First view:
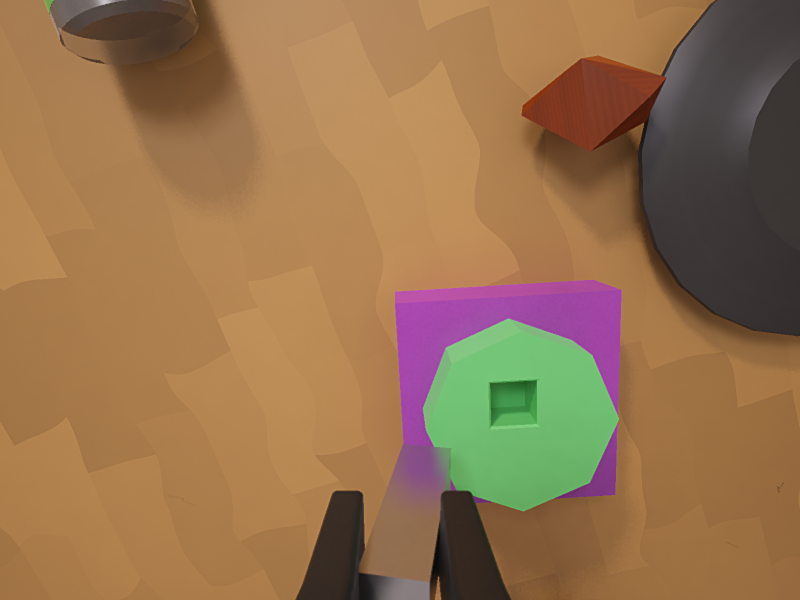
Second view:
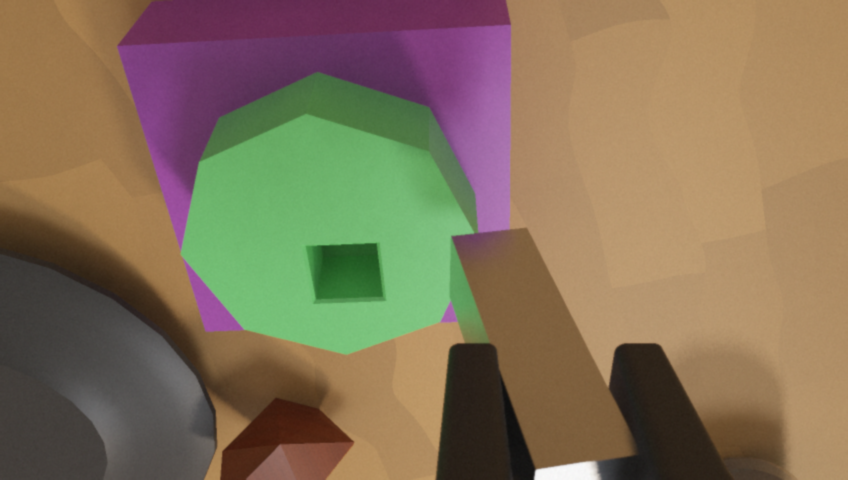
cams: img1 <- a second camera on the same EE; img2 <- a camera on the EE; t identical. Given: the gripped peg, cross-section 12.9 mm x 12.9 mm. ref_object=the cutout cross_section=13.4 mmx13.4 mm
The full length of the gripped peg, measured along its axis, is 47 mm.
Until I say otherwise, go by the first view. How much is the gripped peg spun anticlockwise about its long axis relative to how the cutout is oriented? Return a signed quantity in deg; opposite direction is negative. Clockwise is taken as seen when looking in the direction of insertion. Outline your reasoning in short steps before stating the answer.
Across its tip, its midline runs from [403, 465] to [450, 470]
Matched to the cutout, that would run from [403, 467] to [450, 469]
So it's rolled about 3° clockwise
Final answer: -3

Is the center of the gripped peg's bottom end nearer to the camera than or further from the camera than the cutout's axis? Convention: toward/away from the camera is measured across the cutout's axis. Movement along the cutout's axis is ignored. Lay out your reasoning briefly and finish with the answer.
The first view: tip at [426, 468], cutout at [514, 404]
The second view: tip at [487, 262], cutout at [345, 273]
Let g be the gap along the axis, d the offset away from the first view's camera, and s the offset to the right in the first view
s ≈ -28.8 mm
In the first view it looks 2.9 mm out along the axis: 0.44 g + 0.88 d + 0.2 s = 2.9
In the second view it looks -5.1 mm out along the axis: 0.64 g - 0.67 d + 0.37 s = -5.1
Solving: g = 12.5 mm, d = 3.6 mm
Final answer: further

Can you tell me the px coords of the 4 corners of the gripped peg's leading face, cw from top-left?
[403, 443], [451, 448], [450, 492], [402, 487]

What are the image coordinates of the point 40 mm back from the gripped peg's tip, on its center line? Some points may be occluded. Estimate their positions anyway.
[400, 578]

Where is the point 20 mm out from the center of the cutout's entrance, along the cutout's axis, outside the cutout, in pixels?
[533, 436]

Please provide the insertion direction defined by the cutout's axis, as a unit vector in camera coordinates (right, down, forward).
[-0.01, -0.20, 0.98]

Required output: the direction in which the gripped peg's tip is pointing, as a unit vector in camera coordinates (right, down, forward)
[0.18, -0.21, 0.96]

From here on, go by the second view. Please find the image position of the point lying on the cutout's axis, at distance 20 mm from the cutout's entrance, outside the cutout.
[334, 348]

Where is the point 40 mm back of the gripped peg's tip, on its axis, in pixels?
[563, 449]

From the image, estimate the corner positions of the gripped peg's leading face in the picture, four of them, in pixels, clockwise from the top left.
[450, 235], [527, 227], [521, 287], [449, 296]

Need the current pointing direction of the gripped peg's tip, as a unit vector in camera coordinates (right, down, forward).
[-0.18, -0.58, 0.79]

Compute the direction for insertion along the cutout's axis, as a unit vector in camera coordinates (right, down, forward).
[0.01, -0.60, 0.80]

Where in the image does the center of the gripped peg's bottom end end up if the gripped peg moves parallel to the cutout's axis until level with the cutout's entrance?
[483, 220]

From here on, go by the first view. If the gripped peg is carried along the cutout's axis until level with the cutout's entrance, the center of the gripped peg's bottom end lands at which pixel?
[423, 446]
